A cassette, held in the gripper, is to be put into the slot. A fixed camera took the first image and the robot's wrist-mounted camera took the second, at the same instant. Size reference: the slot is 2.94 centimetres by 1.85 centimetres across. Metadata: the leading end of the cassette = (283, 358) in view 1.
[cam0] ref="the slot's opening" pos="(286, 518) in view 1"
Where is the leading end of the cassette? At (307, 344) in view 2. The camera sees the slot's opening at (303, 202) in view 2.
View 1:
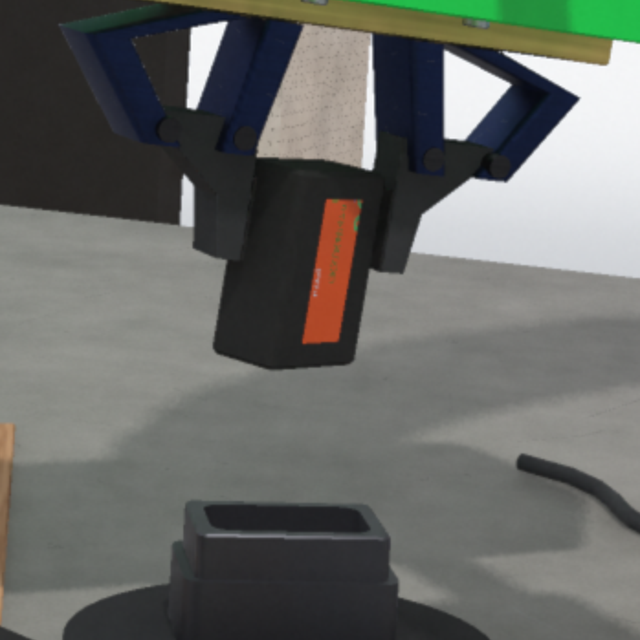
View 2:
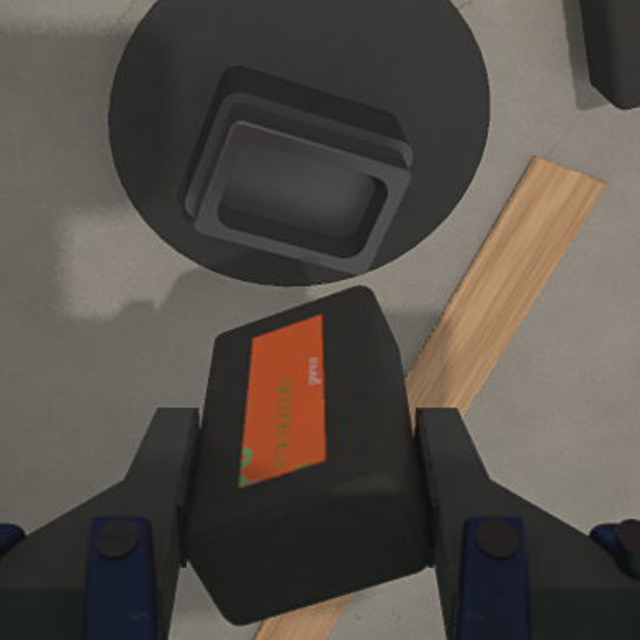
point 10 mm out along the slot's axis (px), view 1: (289, 465)
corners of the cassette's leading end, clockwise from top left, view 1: (213, 352), (295, 347), (351, 364), (270, 370)
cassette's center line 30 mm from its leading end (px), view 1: (309, 200)
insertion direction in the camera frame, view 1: [-0.06, 0.99, 0.11]
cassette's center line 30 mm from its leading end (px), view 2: (307, 508)
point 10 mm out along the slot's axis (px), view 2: (308, 233)
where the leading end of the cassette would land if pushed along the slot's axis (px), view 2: (293, 241)
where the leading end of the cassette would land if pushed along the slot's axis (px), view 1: (274, 506)
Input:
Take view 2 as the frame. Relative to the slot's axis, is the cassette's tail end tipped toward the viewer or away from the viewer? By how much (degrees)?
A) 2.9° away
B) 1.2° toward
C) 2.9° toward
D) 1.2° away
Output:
C
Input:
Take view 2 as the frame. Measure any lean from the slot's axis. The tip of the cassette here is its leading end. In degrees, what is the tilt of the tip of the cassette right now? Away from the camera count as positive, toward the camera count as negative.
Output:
+2.9°
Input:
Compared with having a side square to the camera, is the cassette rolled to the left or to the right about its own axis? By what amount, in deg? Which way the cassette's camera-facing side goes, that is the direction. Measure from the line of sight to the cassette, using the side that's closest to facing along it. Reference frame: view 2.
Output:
left, 22.6°
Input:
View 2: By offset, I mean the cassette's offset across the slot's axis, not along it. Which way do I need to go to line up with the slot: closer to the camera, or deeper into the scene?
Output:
Closer to the camera.
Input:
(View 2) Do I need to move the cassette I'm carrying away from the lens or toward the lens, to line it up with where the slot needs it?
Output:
I need to move it toward the lens.
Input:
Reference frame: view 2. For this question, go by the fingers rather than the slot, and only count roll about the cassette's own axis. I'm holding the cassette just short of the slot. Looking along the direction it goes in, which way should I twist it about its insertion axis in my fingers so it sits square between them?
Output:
Clockwise
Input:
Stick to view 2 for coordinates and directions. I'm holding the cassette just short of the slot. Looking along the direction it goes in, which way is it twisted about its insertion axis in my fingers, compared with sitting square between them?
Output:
Counterclockwise
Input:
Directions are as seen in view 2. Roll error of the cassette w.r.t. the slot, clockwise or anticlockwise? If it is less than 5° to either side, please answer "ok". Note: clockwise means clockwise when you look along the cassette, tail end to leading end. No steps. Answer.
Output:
anticlockwise
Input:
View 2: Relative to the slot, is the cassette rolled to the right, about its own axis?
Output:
no
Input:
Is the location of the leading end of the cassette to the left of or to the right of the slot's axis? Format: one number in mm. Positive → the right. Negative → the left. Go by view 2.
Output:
-3
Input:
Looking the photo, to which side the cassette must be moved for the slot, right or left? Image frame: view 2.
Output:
Right
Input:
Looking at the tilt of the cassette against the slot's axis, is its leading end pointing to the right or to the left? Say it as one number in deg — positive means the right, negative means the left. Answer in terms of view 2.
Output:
5.1
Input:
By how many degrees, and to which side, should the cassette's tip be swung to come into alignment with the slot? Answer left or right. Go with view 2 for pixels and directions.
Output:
5.1 degrees, left
